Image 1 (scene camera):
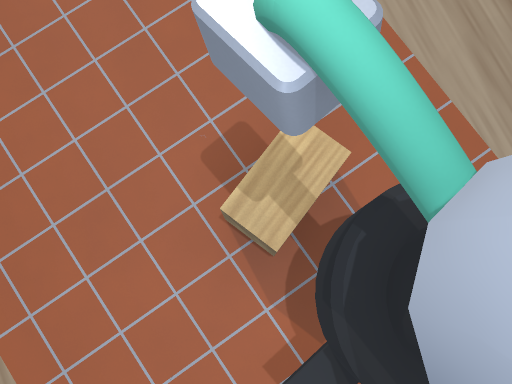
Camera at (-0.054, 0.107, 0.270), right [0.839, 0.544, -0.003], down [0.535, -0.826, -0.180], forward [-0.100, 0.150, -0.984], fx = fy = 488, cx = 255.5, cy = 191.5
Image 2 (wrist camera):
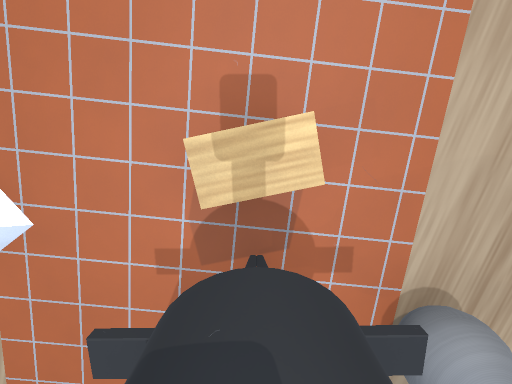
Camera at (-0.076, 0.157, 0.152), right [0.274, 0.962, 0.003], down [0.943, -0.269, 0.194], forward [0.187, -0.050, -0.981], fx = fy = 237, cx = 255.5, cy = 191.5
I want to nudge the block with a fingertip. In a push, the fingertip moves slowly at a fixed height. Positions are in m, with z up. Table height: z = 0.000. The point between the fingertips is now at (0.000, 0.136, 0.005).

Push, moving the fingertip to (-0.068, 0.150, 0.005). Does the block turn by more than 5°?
Yes
